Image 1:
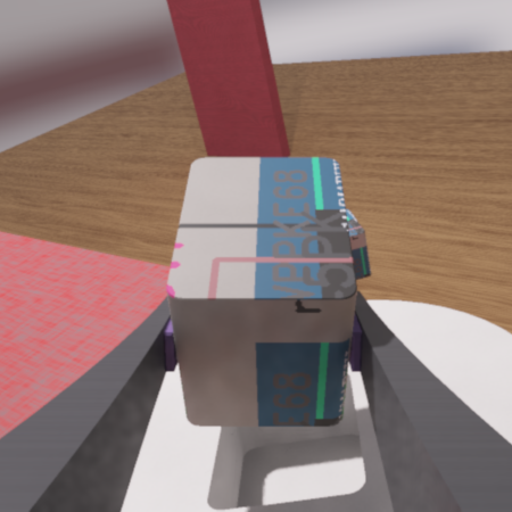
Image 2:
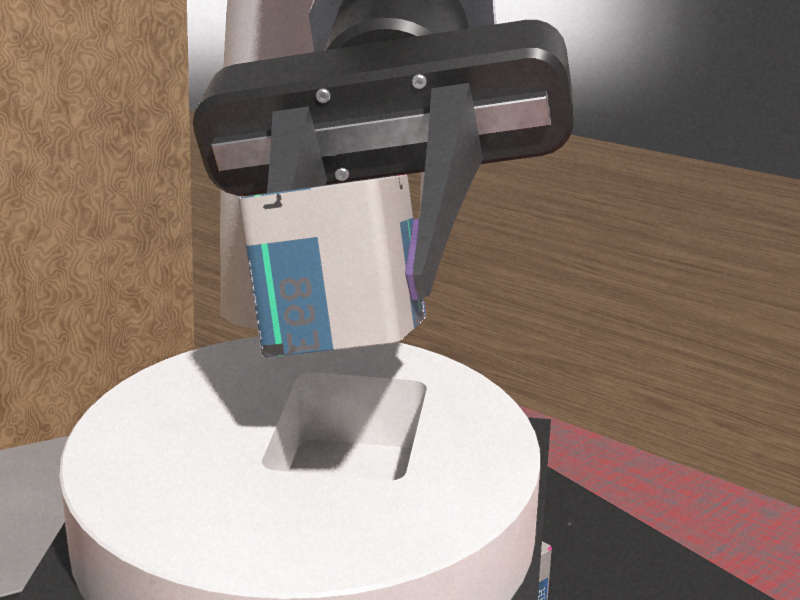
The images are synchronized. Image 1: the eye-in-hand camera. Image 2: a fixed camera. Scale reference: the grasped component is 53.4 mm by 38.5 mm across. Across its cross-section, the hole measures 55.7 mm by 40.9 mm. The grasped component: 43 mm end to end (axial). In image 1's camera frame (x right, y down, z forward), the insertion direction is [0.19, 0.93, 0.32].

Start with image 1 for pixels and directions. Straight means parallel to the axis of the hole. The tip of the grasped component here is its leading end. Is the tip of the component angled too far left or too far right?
Too far left
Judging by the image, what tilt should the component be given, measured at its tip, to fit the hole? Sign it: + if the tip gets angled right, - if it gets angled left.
8.0°
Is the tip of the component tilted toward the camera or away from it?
away
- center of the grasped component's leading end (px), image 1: x=266, y=343
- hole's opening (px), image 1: x=286, y=431
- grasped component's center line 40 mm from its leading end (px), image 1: x=264, y=227
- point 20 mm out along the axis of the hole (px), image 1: x=273, y=371
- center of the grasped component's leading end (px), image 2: x=348, y=336
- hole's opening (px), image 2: x=348, y=422
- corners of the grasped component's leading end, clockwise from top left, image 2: x=258, y=358, x=304, y=330, x=428, y=316, x=399, y=342
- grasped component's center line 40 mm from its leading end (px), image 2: x=328, y=196
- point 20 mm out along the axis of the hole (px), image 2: x=347, y=363
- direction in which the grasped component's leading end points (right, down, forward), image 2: [0.13, 0.99, 0.10]
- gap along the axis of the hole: 29.1 mm
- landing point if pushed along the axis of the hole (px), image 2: x=348, y=423
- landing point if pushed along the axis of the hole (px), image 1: x=286, y=430
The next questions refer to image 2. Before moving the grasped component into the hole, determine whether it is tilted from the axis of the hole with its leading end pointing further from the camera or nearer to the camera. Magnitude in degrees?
nearer, 21.3 deg
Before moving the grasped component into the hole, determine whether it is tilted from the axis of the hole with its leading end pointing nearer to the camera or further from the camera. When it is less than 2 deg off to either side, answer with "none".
nearer
